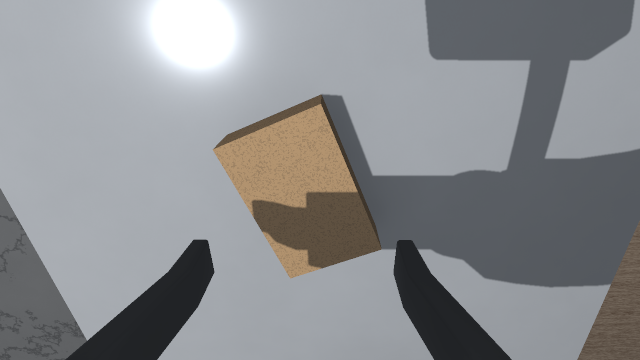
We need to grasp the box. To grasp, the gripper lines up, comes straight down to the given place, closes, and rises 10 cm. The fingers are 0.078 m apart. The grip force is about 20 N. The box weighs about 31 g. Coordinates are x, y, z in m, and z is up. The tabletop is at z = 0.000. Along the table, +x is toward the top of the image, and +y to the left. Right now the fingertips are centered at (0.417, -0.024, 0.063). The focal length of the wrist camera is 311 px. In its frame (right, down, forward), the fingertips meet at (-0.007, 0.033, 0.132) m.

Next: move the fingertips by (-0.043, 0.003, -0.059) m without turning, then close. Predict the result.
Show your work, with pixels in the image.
Open fingertips: (246, 249) and (365, 250)
Their height above the table: 0.004 m
Way in: clear.
The fingers overlap it by 0.020 m from their tips.
They meet a corner or a slope.
That's too steep for friction to hold.
Answer: It slips out as the fingers close.
